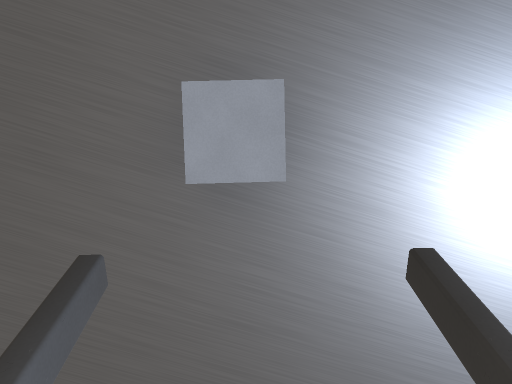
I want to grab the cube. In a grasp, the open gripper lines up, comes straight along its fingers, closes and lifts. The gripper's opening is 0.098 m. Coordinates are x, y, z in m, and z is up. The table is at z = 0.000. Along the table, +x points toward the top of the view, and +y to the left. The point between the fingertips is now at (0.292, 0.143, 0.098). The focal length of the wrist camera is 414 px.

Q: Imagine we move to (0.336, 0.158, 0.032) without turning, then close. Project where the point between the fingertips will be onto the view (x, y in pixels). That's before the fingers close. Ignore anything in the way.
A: (222, 138)

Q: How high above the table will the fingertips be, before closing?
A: 0.032 m

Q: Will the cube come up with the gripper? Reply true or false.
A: true

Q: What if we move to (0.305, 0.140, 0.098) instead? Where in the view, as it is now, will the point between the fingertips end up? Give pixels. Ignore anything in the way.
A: (266, 224)

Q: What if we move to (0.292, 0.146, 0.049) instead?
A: (249, 236)

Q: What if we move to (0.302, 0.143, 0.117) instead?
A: (259, 248)

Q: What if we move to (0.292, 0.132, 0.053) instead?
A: (279, 237)

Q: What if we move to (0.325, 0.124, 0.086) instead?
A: (312, 164)

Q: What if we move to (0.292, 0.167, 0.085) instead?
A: (189, 255)

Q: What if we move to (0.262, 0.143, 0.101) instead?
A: (257, 357)

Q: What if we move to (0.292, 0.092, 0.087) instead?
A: (398, 256)
